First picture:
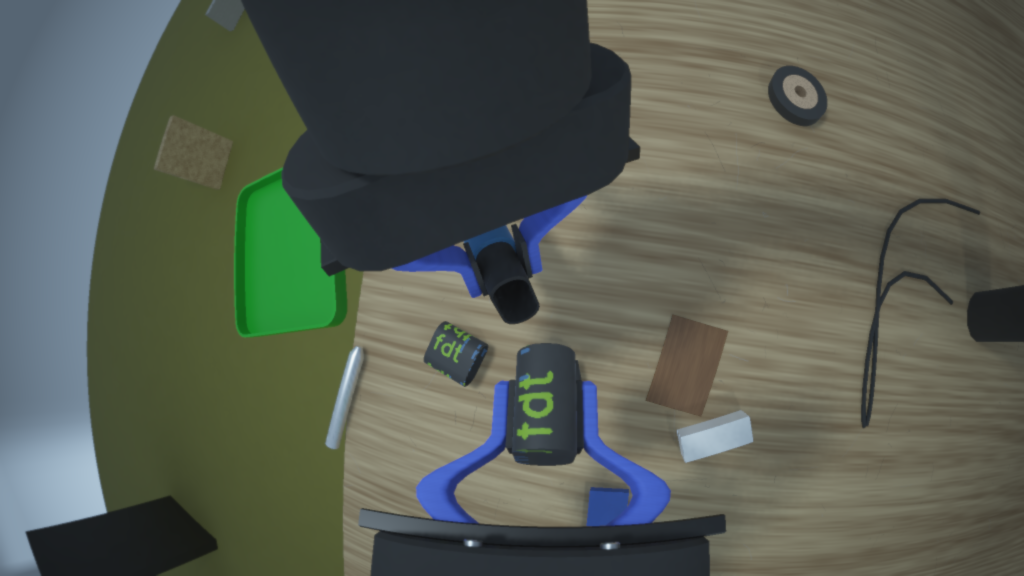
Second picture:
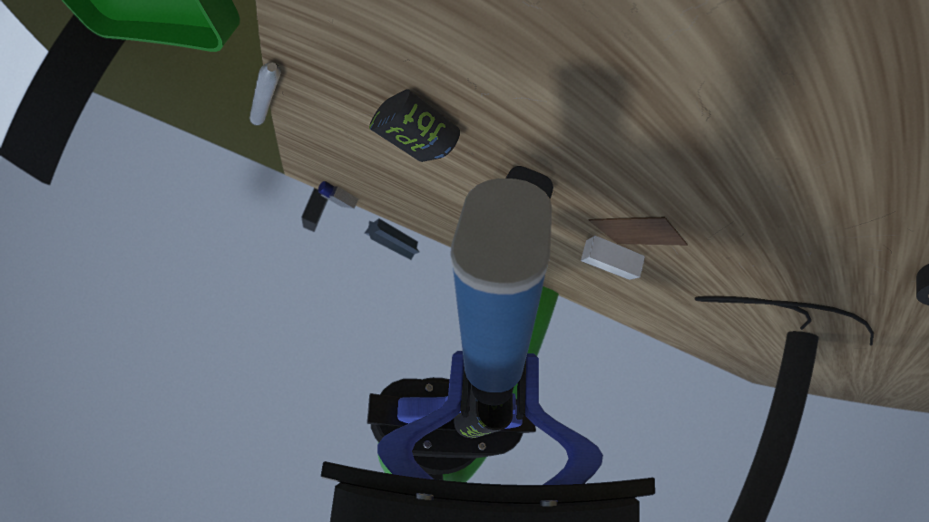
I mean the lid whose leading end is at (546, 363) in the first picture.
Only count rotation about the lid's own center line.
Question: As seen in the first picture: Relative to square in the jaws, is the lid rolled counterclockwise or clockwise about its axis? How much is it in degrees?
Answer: 0°
